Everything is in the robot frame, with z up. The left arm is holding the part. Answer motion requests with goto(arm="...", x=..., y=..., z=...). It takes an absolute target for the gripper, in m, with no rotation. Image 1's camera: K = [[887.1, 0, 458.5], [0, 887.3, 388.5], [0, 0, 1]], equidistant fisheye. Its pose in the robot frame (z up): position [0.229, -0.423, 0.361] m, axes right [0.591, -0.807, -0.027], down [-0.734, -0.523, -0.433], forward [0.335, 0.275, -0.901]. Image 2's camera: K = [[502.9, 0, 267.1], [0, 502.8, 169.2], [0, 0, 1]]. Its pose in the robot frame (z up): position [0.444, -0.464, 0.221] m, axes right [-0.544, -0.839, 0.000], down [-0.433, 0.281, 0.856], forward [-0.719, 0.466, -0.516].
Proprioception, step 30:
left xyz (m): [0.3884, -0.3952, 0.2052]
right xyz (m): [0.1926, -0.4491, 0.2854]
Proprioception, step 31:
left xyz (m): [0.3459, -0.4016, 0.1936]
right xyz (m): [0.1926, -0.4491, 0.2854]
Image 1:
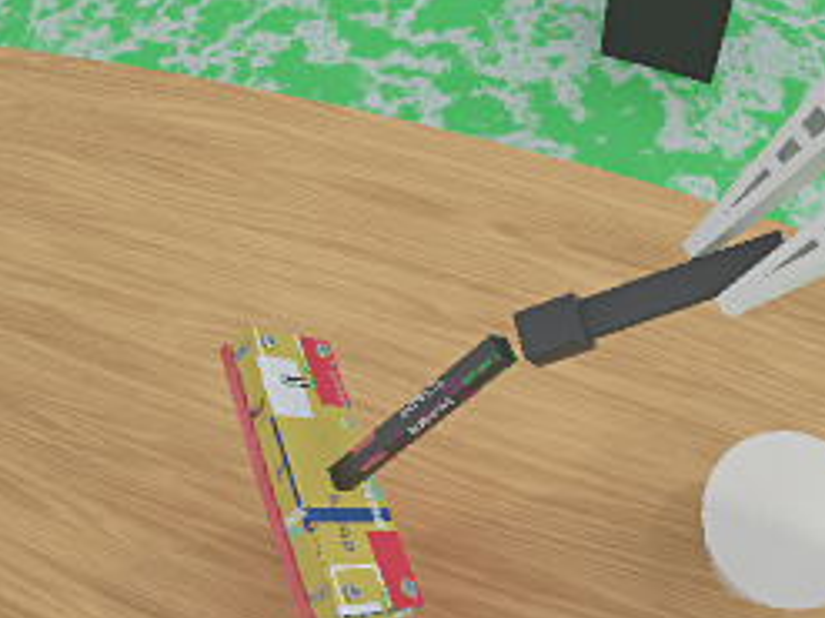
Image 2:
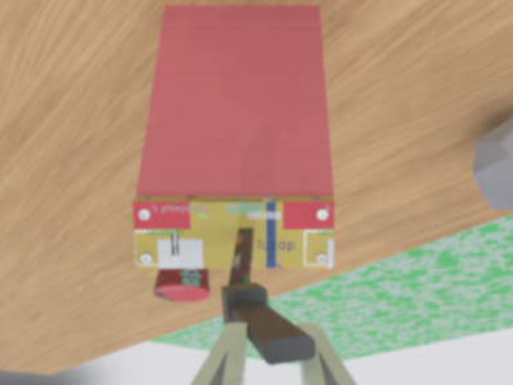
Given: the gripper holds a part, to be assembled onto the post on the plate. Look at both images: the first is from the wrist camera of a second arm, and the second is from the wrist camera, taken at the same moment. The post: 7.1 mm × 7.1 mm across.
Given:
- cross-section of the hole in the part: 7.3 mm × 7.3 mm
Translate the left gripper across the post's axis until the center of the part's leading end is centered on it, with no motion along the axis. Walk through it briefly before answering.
Now at [0.3459, -0.4016, 0.1936]
Move by [-0.0002, 0.0018, 0.0012]
x: 0.3459 - 0.0002 = 0.3457
y: -0.4016 + 0.0018 = -0.3998
z: 0.1936 + 0.0012 = 0.1948
=> goto(arm="left", x=0.3457, y=-0.3998, z=0.1948)
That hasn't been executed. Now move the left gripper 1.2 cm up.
goto(arm="left", x=0.3459, y=-0.4016, z=0.2056)
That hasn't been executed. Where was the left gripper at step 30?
[0.3884, -0.3952, 0.2052]
